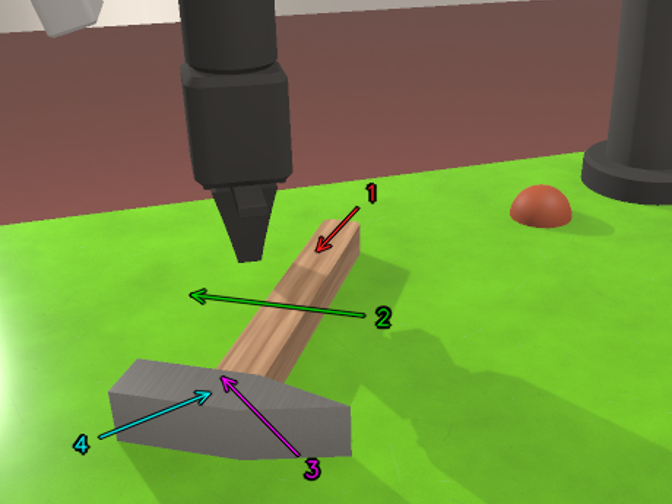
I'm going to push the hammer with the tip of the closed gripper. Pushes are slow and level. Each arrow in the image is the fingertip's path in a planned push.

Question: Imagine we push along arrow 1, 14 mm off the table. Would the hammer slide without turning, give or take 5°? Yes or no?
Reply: Yes
